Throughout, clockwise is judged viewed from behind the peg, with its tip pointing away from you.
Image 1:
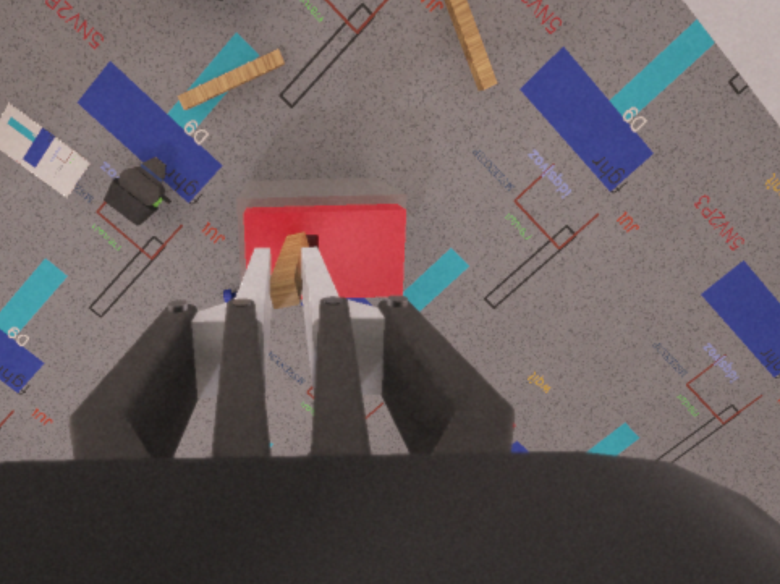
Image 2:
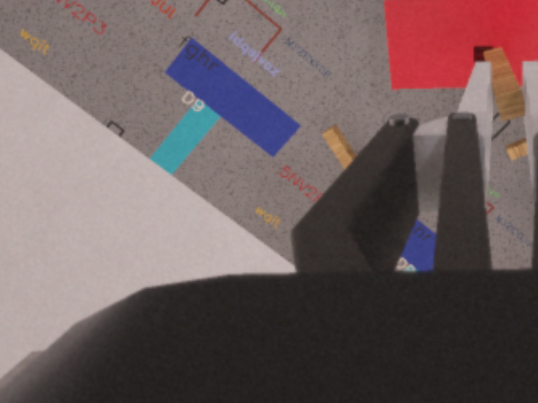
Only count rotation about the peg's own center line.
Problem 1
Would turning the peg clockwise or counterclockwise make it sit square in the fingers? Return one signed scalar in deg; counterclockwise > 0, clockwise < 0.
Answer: -13
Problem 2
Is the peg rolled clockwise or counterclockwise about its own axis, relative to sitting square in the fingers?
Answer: counterclockwise
